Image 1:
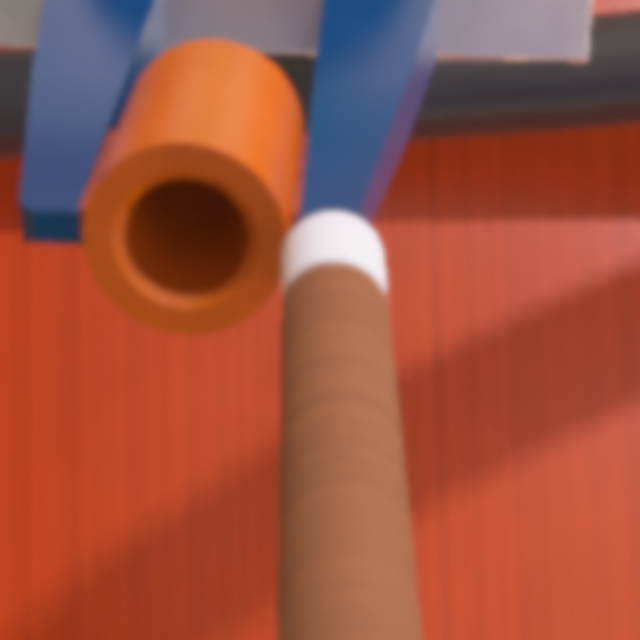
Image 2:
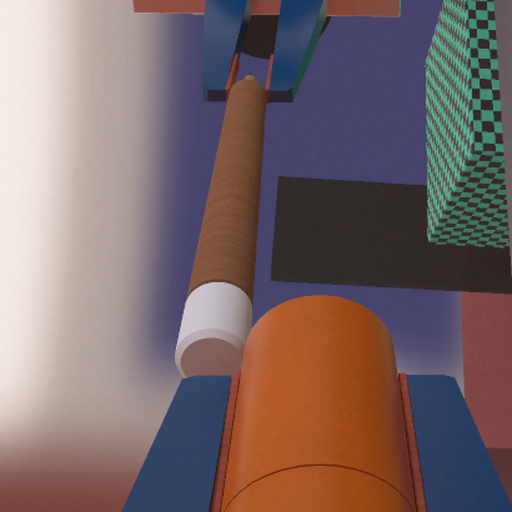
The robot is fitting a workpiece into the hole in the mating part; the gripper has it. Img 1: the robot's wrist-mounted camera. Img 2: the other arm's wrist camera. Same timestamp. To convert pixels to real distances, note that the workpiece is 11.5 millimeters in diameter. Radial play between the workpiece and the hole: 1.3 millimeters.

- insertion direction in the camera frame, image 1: [-0.03, -0.51, 0.86]
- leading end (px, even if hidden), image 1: (332, 256)
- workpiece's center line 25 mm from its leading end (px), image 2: (223, 275)
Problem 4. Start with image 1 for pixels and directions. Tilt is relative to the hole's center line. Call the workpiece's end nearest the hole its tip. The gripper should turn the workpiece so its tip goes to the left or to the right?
So the tip goes to the right.
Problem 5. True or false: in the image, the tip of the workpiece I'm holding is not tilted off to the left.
False
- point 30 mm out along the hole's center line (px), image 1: (157, 350)
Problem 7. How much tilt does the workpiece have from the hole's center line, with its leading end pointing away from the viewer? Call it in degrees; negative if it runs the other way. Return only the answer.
-1
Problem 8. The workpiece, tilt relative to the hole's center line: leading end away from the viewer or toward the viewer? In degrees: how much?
1 degree toward
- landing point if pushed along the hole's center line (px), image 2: (211, 364)
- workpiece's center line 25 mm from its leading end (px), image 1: (336, 350)
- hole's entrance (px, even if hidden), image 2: (319, 357)
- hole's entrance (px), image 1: (185, 241)
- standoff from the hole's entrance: 0.4 mm
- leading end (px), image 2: (211, 362)
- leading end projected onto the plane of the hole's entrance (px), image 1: (332, 255)
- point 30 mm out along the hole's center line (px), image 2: (320, 254)
